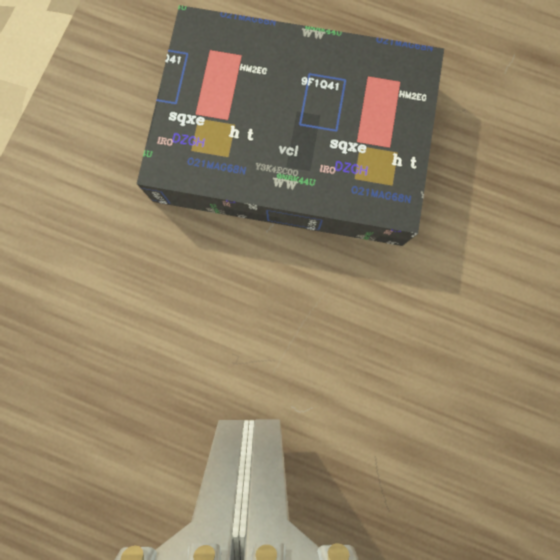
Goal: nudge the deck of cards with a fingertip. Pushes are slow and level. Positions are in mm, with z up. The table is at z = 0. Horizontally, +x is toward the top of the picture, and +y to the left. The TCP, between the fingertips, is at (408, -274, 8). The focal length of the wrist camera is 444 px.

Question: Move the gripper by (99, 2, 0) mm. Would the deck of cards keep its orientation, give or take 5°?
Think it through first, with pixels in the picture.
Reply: The push goes from (250, 441) to (246, 143).
In the picture, it goes mostly up.
The center of mass is at (293, 128).
The push's line passes left of the center of mass.
Pushing up, left of the center of mass, turns it clockwise.
Answer: No.
